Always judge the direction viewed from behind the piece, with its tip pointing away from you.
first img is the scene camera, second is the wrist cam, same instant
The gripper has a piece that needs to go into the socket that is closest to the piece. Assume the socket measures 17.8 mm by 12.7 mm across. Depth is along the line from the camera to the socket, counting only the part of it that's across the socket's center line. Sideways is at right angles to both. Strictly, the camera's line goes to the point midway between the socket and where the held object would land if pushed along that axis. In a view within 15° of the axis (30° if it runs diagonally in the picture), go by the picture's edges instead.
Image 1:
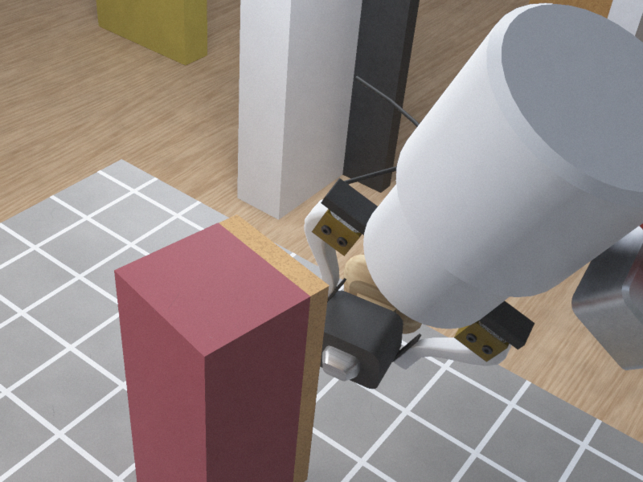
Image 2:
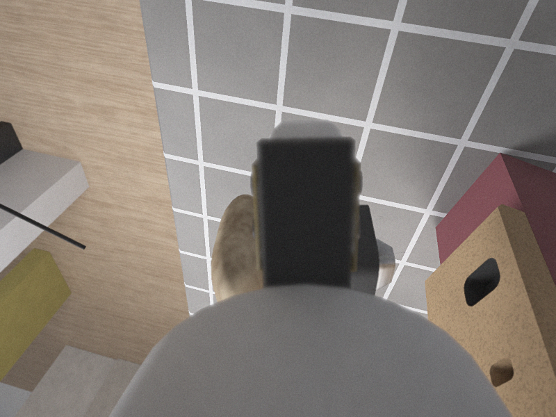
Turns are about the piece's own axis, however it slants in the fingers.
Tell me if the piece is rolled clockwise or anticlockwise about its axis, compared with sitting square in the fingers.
Clockwise

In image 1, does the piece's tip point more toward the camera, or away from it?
Toward

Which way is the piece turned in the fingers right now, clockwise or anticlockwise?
Clockwise
